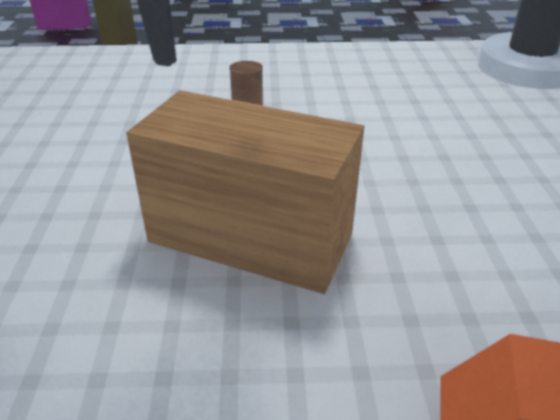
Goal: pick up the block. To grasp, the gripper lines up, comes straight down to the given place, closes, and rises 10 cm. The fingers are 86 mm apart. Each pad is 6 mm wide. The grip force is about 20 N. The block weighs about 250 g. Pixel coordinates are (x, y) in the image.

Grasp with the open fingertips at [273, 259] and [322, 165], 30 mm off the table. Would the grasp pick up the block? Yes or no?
Yes
